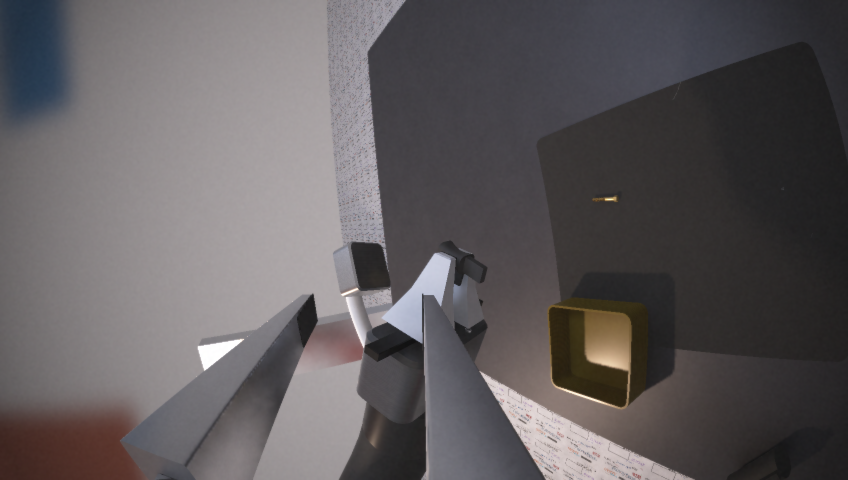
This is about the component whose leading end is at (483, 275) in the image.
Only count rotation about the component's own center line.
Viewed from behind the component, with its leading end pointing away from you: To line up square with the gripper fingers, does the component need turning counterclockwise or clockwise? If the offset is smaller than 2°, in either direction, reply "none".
counterclockwise
